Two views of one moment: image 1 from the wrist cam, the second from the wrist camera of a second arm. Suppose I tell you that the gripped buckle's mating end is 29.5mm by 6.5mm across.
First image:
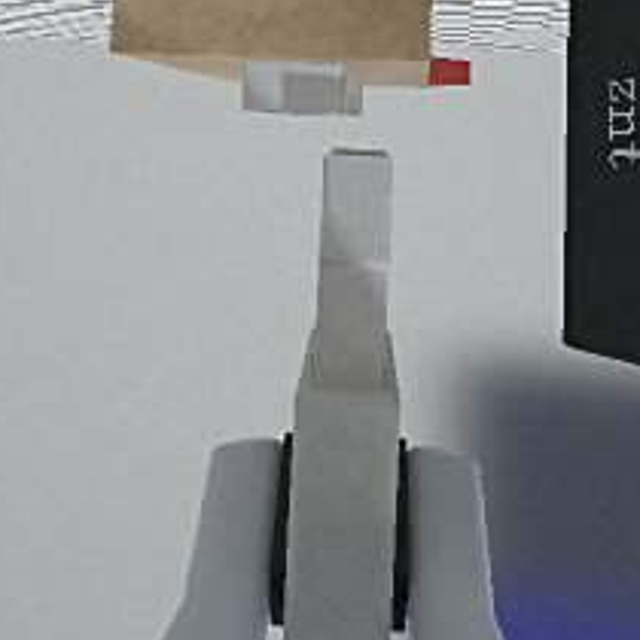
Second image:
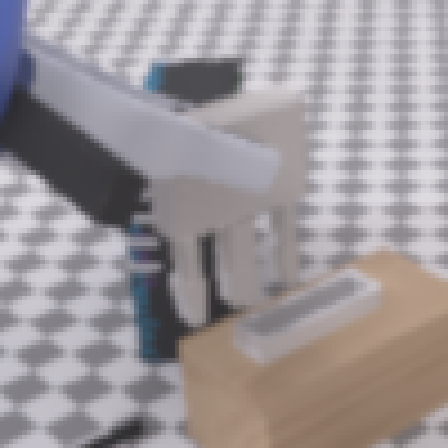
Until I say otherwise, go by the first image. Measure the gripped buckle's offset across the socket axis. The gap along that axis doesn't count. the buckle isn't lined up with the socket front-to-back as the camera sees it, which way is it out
forward, toward the camera
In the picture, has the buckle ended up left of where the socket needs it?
No
